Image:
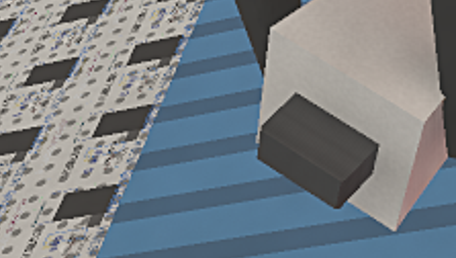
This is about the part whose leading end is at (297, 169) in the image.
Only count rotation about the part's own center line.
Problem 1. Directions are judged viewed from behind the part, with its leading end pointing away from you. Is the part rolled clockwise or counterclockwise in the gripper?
Counterclockwise

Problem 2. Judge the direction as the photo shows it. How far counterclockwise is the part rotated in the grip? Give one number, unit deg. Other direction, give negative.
-27
